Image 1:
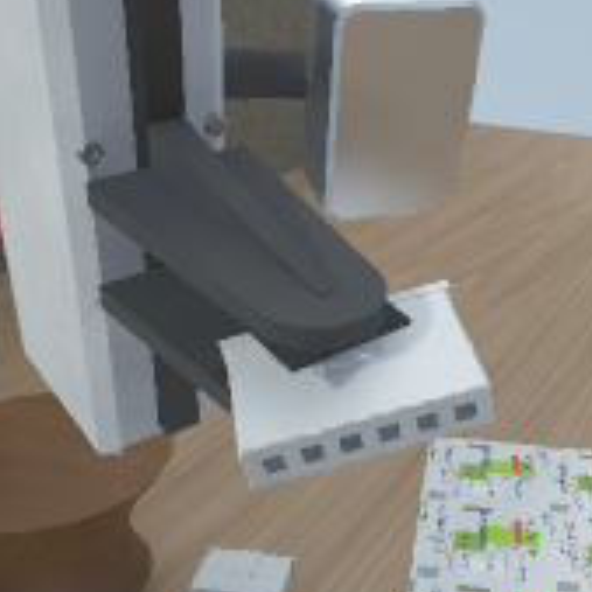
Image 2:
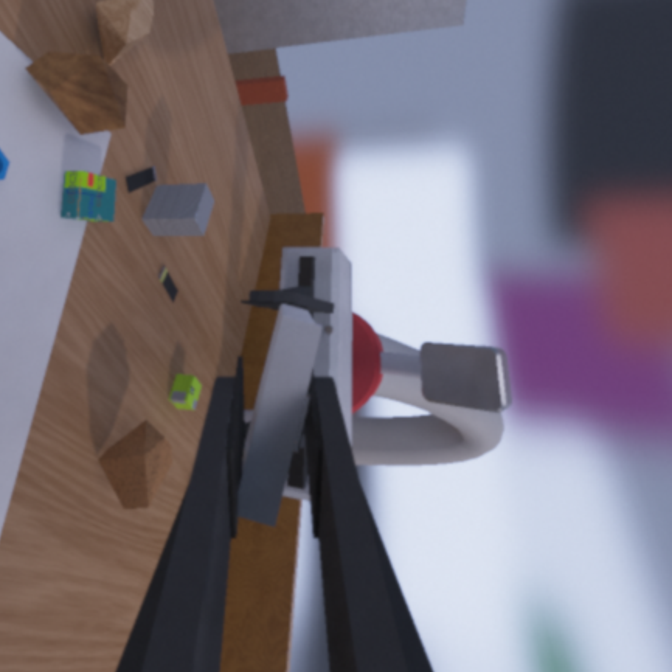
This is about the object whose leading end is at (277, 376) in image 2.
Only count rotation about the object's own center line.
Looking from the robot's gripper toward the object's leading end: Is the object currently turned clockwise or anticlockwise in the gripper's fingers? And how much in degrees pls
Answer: 14.9° clockwise
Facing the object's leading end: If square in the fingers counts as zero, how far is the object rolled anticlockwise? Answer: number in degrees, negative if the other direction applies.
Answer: +14.9
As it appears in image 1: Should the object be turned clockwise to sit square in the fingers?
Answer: Yes
